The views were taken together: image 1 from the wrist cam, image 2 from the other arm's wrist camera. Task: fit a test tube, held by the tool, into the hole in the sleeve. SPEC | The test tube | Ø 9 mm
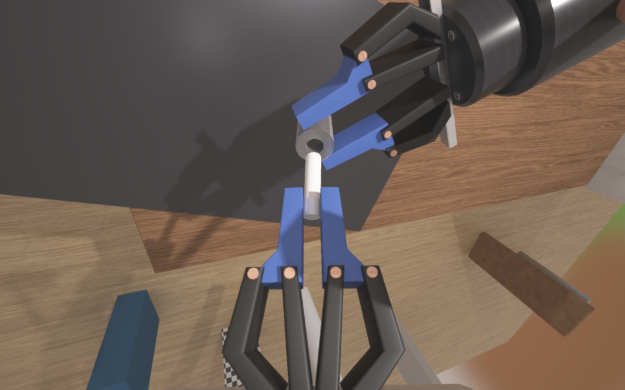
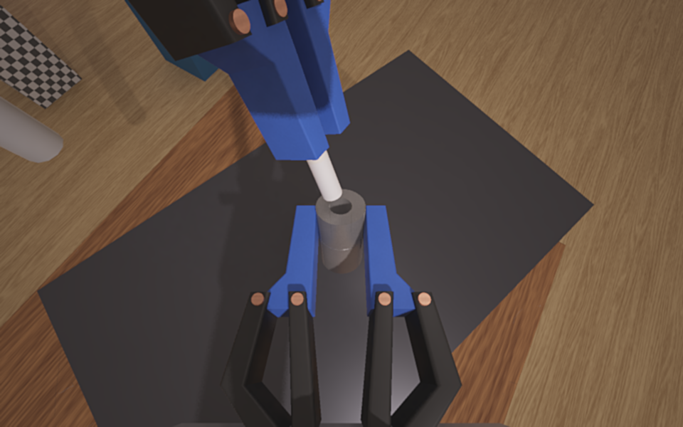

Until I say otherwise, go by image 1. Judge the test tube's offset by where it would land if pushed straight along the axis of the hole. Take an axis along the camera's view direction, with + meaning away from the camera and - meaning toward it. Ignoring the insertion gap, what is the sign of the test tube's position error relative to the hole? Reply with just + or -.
+
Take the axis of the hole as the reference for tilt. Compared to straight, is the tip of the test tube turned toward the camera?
Yes
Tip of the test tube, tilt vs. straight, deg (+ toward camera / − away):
21°
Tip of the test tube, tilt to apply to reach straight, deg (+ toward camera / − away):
-21°
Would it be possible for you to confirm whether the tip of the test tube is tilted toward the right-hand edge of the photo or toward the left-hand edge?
It is tilted toward the right-hand edge.
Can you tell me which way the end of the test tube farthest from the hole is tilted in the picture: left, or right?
Left
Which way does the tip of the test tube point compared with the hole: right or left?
Right
